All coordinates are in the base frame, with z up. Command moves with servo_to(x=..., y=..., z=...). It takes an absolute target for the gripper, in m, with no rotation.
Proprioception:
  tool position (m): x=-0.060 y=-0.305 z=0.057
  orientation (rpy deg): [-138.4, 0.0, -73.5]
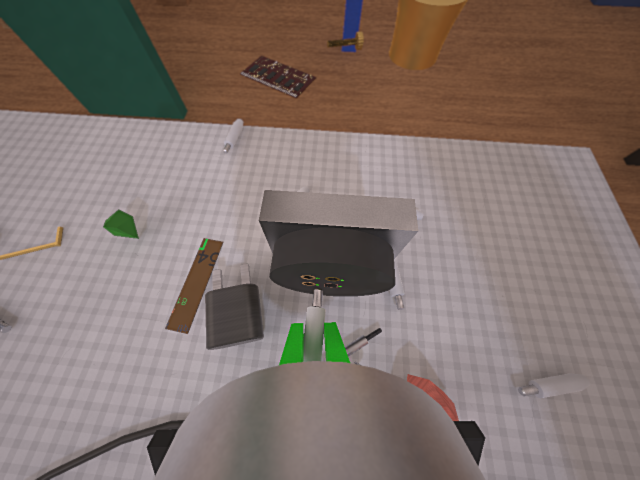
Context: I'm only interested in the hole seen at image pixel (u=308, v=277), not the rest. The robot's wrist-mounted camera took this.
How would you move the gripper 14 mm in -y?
servo_to(x=-0.060, y=-0.319, z=0.057)
